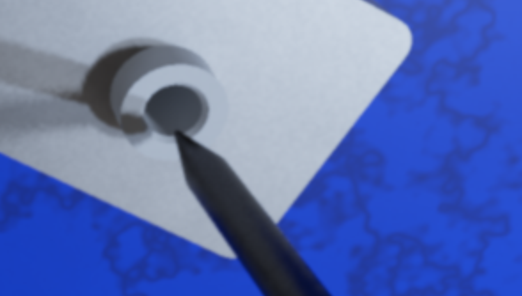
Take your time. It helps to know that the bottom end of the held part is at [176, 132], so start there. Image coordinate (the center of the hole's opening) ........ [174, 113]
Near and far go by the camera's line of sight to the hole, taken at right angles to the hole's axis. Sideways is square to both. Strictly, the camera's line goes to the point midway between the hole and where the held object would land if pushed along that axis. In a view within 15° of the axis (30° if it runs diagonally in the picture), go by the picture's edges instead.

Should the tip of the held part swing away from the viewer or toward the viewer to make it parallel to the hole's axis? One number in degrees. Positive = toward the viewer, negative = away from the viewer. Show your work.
Tip at [176, 132]
20 mm back along its center line: [255, 239]
If it were straight, that would be at [233, 234]
The difference has a component of 15.6 px away from the viewer
At about 7.51 px/mm, that's 15.6 / 7.51 = 2.1 mm
Its tail end leans asin(2.1 / 20) = 6° that way, so its tip points toward the viewer
So: -6
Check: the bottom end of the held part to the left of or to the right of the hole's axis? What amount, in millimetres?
1.0 mm left
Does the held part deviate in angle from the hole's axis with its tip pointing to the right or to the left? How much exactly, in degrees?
5 degrees left
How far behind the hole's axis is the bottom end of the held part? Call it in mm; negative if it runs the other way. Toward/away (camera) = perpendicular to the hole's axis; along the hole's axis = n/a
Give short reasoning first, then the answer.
Tip at [176, 132], hole at [174, 113]
Gap along the axis ≈ 1.4 mm
Pushed straight in, it lands at [173, 126]
Its miss has a component of 11.6 px away from the viewer
Scale that way ≈ 6.6 px/mm
Offset = 11.6 / 6.6 = 1.8 mm
So: 1.8
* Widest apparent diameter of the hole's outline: 60 px
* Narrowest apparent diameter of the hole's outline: 50 px
